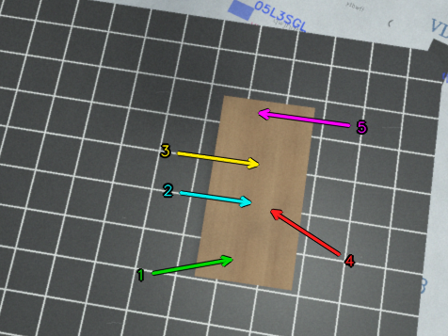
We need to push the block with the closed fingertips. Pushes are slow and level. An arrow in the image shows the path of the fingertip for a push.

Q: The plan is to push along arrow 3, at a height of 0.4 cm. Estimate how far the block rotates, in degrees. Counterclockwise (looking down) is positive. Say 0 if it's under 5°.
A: -28
